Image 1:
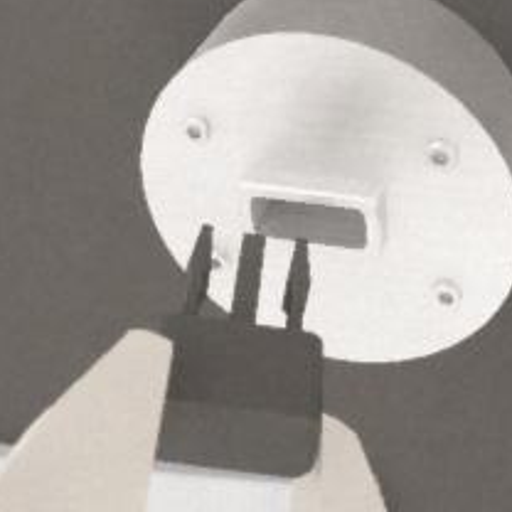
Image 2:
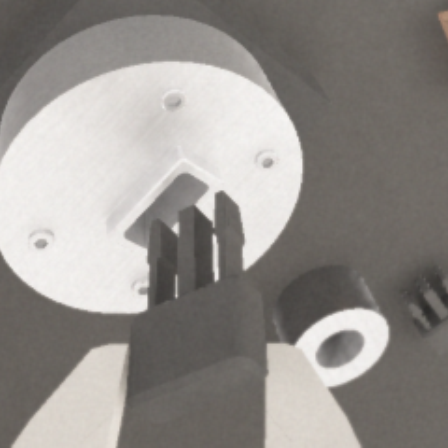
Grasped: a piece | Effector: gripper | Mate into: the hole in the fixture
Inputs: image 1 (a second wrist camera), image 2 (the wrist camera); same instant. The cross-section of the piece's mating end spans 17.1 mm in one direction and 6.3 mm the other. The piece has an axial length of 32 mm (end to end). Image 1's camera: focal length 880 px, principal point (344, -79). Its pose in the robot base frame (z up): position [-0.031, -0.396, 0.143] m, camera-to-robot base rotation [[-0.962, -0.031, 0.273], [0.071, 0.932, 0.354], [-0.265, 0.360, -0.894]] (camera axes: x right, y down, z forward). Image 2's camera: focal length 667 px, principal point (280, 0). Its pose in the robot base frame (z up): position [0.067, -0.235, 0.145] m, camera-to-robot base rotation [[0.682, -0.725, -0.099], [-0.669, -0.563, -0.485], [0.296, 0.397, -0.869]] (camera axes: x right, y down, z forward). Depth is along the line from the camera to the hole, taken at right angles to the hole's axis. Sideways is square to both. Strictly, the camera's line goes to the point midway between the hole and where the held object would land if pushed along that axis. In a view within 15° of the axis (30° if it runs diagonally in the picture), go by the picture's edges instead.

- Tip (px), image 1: (252, 248)
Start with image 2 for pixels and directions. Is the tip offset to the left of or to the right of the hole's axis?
Right
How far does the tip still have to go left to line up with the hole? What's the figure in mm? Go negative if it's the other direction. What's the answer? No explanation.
5.1
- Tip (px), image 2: (195, 214)
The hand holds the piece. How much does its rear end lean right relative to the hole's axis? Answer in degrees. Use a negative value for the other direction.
-12
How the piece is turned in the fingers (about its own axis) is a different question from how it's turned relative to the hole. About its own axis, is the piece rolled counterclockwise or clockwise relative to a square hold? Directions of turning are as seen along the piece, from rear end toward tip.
Counterclockwise
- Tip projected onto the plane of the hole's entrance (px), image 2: (188, 189)
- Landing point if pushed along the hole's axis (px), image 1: (268, 216)
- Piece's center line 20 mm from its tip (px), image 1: (236, 360)
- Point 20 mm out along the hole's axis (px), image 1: (261, 325)
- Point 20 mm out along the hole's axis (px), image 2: (183, 290)
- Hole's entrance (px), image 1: (307, 223)
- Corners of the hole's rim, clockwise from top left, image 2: (183, 169), (212, 186), (150, 251), (120, 236)
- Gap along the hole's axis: 7.1 mm
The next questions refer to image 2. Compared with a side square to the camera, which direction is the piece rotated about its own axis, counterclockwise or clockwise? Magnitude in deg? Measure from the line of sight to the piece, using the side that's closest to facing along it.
Counterclockwise, 32 degrees
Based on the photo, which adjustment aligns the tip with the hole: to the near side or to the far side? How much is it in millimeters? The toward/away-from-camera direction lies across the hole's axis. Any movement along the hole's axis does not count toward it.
Far side, 3.6 mm
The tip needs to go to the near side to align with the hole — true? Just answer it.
No
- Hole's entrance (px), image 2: (166, 211)
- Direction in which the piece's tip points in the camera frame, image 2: [-0.11, -0.58, 0.80]
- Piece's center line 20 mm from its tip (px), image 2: (196, 318)
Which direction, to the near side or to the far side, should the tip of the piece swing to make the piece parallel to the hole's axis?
Far side
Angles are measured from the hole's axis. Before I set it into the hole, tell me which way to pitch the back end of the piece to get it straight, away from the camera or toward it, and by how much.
Toward the camera by 10°
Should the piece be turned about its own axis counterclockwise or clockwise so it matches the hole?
Counterclockwise
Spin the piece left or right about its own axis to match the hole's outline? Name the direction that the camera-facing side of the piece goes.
Left
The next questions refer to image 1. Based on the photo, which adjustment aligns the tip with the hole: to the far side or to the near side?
Near side
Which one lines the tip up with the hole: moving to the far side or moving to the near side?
Near side
